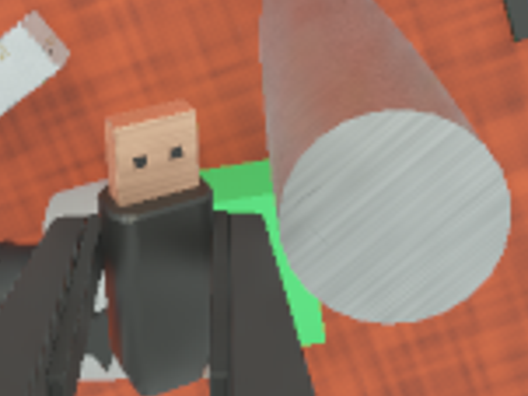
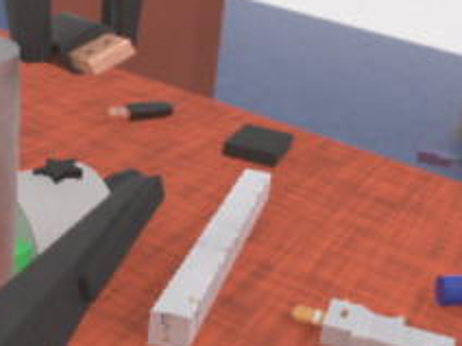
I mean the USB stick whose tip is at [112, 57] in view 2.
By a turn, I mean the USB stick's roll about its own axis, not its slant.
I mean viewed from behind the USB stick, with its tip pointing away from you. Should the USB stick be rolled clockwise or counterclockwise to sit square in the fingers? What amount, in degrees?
Counterclockwise, 26°

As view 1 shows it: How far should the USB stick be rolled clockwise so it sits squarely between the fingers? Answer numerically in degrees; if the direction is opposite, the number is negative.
26

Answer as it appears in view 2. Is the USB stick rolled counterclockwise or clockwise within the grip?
Counterclockwise

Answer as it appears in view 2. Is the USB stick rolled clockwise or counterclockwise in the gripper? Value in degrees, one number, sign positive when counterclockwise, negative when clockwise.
26
